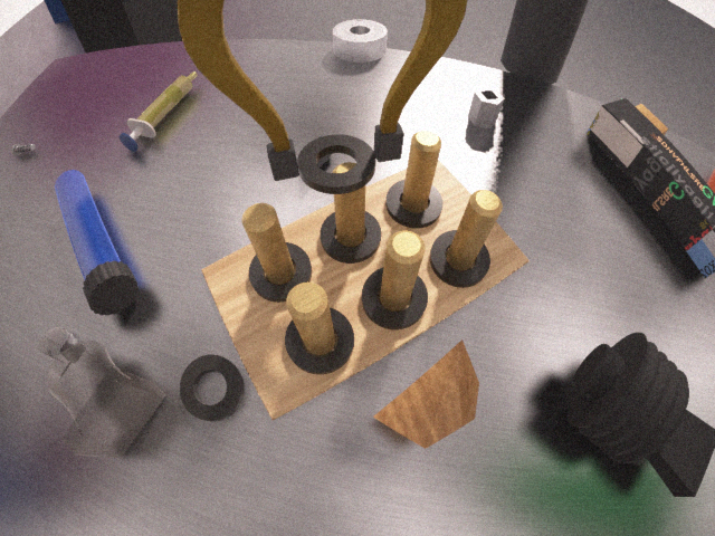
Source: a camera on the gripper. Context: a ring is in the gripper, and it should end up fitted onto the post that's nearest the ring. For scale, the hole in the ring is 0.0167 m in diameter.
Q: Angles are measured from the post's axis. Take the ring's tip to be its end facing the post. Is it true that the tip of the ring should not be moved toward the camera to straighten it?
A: Yes

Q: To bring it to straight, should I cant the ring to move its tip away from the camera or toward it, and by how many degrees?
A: Tip away from the camera, 4°

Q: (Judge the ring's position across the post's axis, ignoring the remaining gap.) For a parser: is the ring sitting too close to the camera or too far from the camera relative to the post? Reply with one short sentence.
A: It is too far from the camera.

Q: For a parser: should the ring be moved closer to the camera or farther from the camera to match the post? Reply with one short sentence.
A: It should be moved closer to the camera.

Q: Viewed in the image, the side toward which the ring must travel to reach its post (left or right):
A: Right
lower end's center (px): (336, 166)
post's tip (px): (348, 171)
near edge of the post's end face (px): (349, 180)
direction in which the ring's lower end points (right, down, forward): [-0.02, 0.51, 0.86]
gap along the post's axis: 1.2 mm
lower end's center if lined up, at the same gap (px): (348, 169)
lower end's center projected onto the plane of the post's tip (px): (337, 168)
